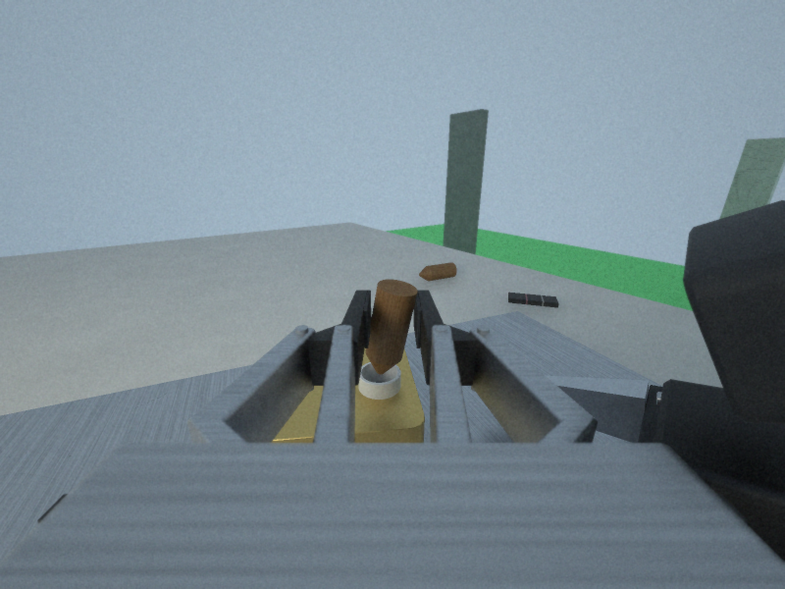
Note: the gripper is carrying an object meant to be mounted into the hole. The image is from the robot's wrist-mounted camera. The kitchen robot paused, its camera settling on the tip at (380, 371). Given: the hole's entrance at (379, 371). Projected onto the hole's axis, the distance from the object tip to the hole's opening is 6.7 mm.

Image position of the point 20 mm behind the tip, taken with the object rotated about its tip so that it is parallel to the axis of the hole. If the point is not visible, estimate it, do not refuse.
(379, 338)
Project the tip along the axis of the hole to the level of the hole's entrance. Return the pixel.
(380, 382)
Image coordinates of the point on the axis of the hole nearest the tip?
(379, 361)
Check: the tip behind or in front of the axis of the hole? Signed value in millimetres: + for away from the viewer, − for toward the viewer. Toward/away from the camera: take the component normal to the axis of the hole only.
-10.0
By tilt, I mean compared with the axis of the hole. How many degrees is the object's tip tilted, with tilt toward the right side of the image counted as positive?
-10.3°
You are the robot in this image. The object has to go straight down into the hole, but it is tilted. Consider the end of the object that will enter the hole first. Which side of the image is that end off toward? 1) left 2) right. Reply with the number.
1
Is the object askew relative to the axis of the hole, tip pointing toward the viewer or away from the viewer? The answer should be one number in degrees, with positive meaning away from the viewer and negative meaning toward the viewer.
3.3
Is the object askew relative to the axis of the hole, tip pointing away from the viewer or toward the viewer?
away
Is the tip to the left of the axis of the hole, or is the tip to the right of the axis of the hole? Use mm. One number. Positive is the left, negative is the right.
-0.4
